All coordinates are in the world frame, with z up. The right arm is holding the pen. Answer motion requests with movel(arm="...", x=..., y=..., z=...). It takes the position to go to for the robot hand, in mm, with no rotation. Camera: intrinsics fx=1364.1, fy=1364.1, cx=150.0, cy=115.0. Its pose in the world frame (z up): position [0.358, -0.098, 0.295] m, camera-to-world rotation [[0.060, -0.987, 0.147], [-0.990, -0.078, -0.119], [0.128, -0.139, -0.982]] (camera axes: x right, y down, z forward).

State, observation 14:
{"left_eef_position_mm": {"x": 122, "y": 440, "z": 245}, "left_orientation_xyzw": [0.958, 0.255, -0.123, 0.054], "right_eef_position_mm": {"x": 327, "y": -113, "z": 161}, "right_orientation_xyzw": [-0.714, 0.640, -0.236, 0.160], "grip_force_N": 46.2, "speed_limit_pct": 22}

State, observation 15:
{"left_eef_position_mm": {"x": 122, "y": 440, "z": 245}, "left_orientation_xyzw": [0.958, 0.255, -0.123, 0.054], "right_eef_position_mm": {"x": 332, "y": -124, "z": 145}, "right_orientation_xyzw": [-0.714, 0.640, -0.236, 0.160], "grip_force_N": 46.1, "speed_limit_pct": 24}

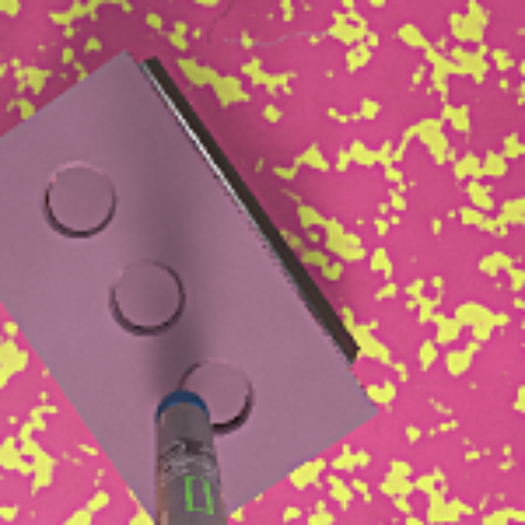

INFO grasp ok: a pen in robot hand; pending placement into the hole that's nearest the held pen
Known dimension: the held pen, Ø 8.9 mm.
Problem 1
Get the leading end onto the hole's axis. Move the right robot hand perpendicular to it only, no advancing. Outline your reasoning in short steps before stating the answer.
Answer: Now at {"x": 332, "y": -124, "z": 145}
Move by {"x": 3, "y": -5, "z": 1}
x: 332 + 3 = 335
y: -124 - 5 = -129
z: 145 + 1 = 146
Answer: movel(arm="right", x=335, y=-129, z=146)

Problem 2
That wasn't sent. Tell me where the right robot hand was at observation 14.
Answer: {"x": 327, "y": -113, "z": 161}

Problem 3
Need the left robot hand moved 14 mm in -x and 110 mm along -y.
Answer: movel(arm="left", x=108, y=330, z=245)

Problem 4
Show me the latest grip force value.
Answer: 46.1 N
